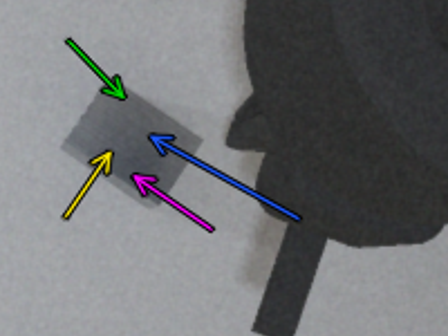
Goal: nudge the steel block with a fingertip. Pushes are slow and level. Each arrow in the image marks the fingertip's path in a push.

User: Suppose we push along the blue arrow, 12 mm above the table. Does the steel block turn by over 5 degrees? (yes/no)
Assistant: yes
